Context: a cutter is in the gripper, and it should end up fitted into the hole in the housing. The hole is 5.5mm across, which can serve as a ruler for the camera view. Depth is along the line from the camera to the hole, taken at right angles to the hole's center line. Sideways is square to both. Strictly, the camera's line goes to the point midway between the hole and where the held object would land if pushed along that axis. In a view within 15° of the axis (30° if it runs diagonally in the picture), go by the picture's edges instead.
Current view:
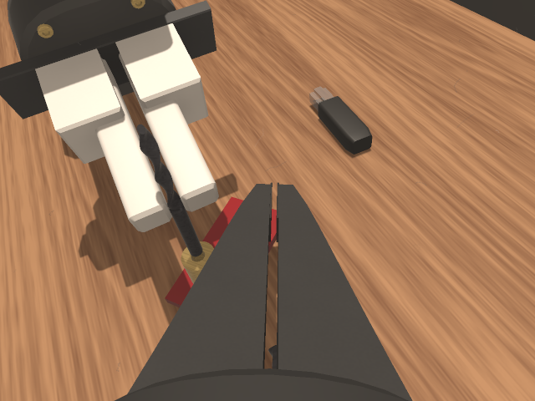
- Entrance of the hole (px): (197, 255)
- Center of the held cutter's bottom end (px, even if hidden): (196, 251)
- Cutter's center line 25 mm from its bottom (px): (179, 212)
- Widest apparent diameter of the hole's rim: 14 px
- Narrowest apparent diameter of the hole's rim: 11 px
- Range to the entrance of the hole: 16.7 cm
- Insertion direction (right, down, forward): [0.12, 0.64, 0.76]
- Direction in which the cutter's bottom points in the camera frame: [0.12, 0.65, 0.75]
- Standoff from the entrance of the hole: 2 mm
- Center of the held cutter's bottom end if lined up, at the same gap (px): (196, 253)
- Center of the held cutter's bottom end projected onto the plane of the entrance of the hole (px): (197, 254)
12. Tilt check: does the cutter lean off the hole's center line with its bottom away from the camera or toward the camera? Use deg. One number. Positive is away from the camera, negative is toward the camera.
-1
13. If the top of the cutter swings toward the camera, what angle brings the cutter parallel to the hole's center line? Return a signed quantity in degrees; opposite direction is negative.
1
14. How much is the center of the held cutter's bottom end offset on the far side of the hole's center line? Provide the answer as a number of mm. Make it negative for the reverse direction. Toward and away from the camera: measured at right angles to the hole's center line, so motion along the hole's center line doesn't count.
1
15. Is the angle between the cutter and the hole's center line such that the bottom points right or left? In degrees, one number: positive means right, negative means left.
-1
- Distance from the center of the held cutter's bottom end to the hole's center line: 1 mm
